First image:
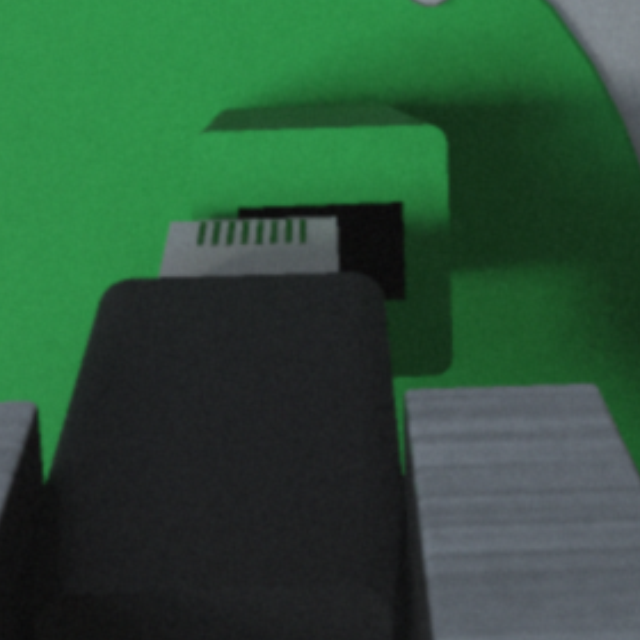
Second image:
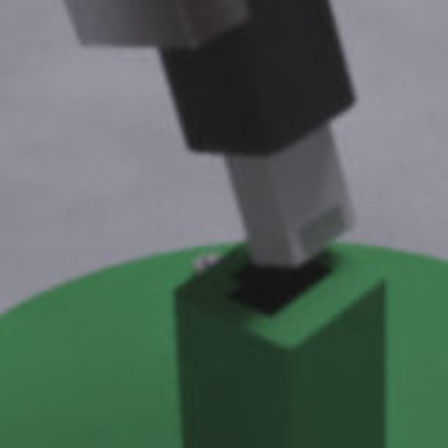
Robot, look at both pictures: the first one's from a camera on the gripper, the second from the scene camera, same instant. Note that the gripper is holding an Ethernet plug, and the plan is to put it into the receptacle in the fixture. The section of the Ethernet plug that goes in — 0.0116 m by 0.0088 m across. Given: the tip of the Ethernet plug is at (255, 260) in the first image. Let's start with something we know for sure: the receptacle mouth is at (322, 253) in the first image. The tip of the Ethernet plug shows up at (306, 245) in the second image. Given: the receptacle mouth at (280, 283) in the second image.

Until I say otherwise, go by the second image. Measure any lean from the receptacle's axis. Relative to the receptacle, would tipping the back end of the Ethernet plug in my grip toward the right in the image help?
Yes
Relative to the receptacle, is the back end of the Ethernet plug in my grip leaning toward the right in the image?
No
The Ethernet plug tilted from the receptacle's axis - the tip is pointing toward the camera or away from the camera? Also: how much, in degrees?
toward, 14.2 deg
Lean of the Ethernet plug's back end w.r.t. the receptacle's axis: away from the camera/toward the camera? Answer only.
away
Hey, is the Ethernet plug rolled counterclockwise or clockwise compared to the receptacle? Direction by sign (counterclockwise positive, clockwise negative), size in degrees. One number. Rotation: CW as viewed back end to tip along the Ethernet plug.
0.0
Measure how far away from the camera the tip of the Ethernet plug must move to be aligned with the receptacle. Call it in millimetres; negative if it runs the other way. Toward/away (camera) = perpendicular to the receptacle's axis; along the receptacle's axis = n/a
-3.7
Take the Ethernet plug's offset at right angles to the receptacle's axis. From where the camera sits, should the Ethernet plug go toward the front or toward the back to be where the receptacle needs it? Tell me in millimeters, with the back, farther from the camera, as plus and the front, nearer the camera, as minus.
-3.7 mm
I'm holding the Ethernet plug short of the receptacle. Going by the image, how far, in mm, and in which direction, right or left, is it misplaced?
3.2 mm, right
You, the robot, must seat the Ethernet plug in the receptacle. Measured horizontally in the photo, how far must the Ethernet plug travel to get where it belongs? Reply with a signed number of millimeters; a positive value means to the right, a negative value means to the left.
-3.2 mm
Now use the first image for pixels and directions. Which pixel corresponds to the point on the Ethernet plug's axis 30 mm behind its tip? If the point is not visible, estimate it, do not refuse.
(231, 547)
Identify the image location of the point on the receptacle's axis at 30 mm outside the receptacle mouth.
(343, 337)
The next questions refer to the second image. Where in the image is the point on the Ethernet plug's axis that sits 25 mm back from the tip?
(251, 48)
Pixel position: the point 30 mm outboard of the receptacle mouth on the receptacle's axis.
(274, 64)
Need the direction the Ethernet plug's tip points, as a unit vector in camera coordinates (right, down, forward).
[0.20, 0.90, 0.39]
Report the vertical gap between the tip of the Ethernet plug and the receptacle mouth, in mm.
2.9 mm
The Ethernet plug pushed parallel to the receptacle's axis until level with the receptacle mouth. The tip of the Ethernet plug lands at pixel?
(307, 265)
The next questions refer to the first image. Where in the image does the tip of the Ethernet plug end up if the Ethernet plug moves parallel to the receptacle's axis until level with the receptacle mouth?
(255, 254)
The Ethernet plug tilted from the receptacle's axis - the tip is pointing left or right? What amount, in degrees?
right, 1.5 deg
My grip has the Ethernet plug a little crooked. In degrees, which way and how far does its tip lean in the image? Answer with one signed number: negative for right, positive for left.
-1.5°
